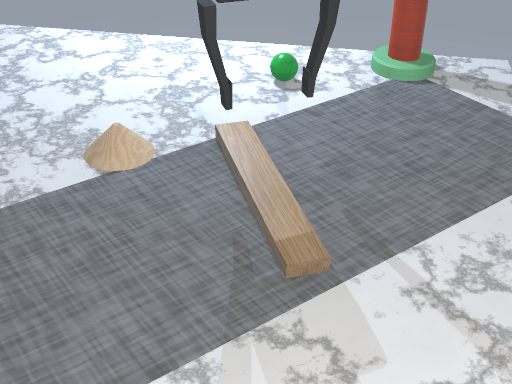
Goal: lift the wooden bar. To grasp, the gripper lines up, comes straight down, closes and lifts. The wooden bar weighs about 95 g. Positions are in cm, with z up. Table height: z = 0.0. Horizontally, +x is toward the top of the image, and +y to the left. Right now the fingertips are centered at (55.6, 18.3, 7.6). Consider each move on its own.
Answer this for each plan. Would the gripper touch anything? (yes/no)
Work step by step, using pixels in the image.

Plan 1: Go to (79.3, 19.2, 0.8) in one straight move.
Path of the gripper's tip: (267, 100) to (257, 70)
Height above the table: 7.6 cm to 0.8 cm
After 19.3 cm, a finger hits the ball at (287, 69).
Answer: yes

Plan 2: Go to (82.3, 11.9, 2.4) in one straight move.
Path of the gripper's tip: (267, 100) to (309, 52)
Height above the table: 7.6 cm to 2.4 cm
After 24.1 cm, a finger hits the ball at (274, 59).
Answer: yes
